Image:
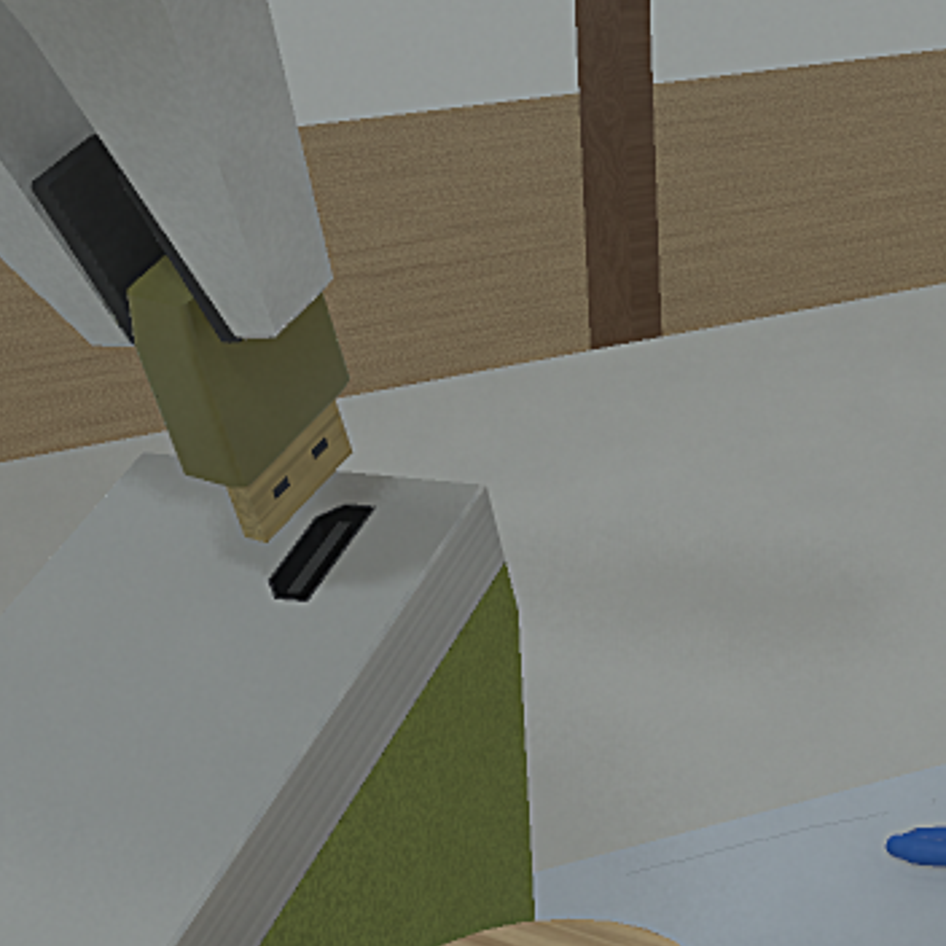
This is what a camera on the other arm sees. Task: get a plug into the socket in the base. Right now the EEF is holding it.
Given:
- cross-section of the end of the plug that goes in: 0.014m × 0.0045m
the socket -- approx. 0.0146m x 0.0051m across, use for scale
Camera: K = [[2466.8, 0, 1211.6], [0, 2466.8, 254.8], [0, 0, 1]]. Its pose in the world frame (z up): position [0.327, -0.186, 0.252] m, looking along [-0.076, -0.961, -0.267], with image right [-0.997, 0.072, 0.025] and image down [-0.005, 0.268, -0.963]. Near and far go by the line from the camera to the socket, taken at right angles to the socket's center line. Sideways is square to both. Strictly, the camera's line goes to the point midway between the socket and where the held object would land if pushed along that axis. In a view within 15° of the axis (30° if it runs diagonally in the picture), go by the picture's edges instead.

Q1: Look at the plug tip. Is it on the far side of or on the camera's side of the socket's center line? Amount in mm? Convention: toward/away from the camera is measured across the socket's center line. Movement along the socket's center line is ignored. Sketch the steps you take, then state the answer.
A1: Tip at (293, 493), socket at (317, 550)
Gap along the axis ≈ 8.4 mm
Pushed straight in, it lands at (312, 556)
Its miss has a component of 4.2 px towards the camera
Scale that way ≈ 5.79 px/mm
Offset = 4.2 / 5.79 = 0.7 mm
Final answer: Camera's side, 0.7 mm
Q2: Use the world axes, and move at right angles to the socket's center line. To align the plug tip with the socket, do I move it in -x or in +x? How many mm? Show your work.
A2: Move right ≈ 0.6 mm, along [-0.92, -0.35, 0.19]
Move away from the camera ≈ 0.7 mm, along [0.39, -0.88, 0.25]
x: 0.6 × -0.92 + 0.7 × 0.39 = -0.3 mm
Final answer: -x, 0.3 mm
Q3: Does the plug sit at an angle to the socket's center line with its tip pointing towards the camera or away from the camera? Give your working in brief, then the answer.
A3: Tip at (293, 493)
10 mm back along its center line: (267, 420)
If it were straight, that would be at (268, 415)
The difference has a component of 4.1 px towards the camera
At about 5.61 px/mm, that's 4.1 / 5.61 = 0.7 mm
Its rear end leans asin(0.7 / 10) = 4° that way, so its tip points away from the camera
Final answer: Away
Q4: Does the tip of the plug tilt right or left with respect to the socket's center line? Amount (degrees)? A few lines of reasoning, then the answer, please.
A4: Tip at (293, 493)
10 mm back along its center line: (267, 420)
If it were straight, that would be at (268, 415)
The difference has a component of 2.8 px left
At about 10.83 px/mm, that's 2.8 / 10.83 = 0.3 mm
Its rear end leans asin(0.3 / 10) = 2° that way, so its tip points right
Final answer: Right, 2°
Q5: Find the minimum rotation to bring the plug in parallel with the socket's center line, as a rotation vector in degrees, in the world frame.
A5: [4, 0, 0]
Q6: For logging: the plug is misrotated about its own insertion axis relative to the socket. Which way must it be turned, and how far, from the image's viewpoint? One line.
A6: counterclockwise 10 degrees
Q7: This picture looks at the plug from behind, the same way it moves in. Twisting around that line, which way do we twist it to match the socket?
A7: Counterclockwise.
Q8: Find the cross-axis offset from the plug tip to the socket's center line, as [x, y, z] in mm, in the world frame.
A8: [-0.3, -0.9, 0.3]
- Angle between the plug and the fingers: 18°
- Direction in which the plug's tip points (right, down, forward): [0.03, 0.79, 0.62]
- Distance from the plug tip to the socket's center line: 0.9 mm
